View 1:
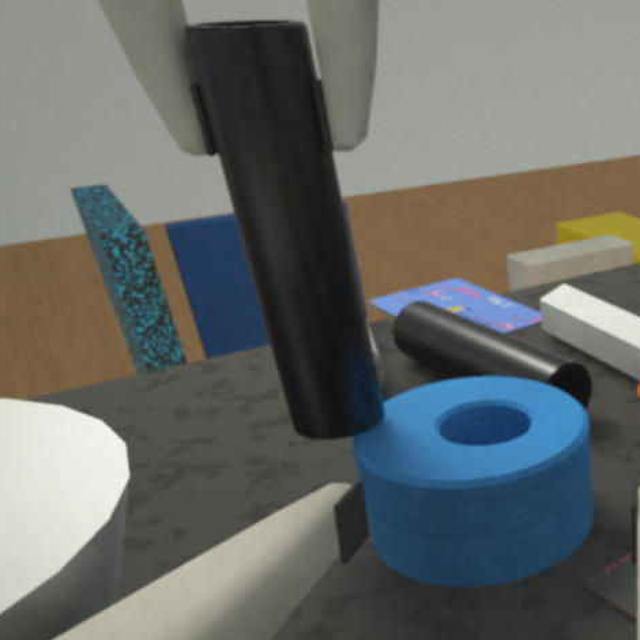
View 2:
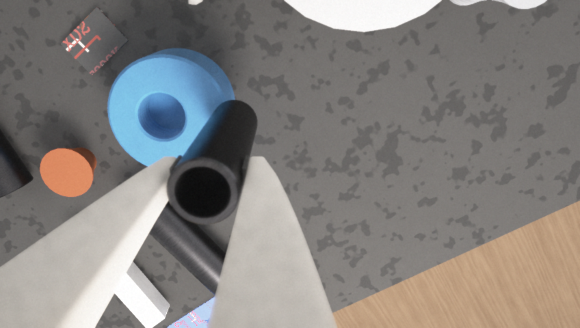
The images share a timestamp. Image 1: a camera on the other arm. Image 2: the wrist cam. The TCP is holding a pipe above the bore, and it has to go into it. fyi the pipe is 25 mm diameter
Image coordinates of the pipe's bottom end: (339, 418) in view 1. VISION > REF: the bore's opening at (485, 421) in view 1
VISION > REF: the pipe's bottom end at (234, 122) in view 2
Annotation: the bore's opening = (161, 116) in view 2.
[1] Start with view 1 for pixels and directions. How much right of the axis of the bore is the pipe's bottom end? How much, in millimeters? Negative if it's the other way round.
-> -39.4
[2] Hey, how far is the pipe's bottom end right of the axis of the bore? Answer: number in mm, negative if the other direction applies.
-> -39.4
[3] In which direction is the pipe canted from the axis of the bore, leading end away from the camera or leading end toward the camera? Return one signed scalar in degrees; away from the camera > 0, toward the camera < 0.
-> 1
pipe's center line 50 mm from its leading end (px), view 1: (297, 239)
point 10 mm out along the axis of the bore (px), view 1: (481, 389)
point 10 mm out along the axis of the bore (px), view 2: (155, 121)
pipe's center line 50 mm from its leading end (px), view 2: (221, 150)
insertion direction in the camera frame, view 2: [0.00, -0.35, 0.94]
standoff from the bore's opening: 2.4 mm
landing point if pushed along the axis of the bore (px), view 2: (235, 121)
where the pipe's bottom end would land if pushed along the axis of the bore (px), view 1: (341, 425)
